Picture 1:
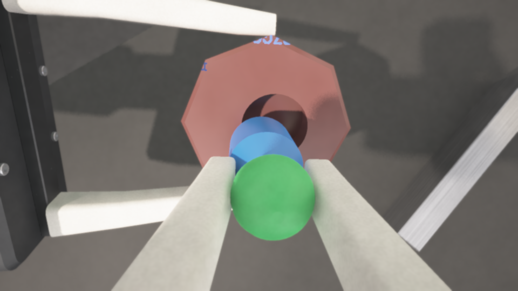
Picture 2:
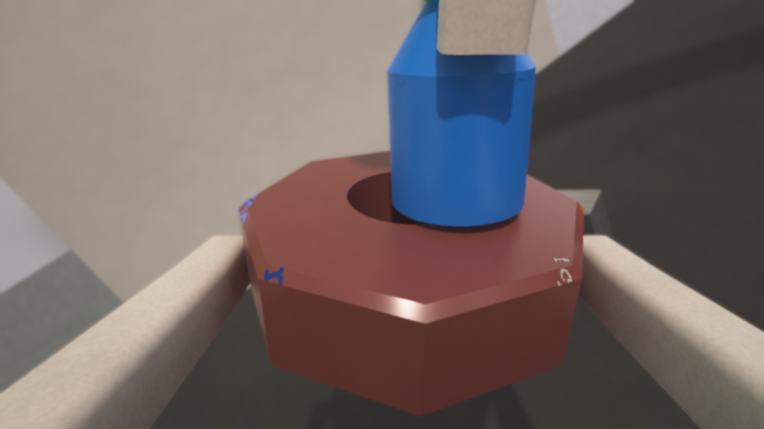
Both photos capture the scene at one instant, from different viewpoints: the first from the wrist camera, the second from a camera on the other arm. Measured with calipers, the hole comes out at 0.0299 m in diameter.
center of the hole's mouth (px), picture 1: (274, 126)
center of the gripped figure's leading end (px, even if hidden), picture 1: (260, 146)
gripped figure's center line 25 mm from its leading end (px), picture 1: (265, 165)
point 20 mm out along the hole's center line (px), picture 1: (277, 141)
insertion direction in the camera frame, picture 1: [-0.01, -0.32, 0.95]
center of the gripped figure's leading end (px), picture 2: (456, 200)
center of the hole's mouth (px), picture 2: (412, 194)
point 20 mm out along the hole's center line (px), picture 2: (415, 107)
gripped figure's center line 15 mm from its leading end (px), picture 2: (458, 132)
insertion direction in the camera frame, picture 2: [0.00, 0.90, 0.44]
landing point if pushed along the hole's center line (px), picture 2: (456, 205)
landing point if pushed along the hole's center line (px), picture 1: (260, 145)
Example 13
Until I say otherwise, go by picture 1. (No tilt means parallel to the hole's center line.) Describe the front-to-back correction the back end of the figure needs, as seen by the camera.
Leaning away from the camera
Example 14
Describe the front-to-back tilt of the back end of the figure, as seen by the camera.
Leaning toward the camera
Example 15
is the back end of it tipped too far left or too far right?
right
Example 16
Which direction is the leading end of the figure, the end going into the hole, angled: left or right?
left
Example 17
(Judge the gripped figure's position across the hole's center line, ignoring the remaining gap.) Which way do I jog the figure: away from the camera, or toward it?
toward
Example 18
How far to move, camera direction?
8.2 mm toward the camera.
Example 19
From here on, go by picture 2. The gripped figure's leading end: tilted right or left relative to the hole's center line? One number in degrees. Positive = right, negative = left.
3
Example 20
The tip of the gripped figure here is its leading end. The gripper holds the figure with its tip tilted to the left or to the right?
The tip is tilted to the right.
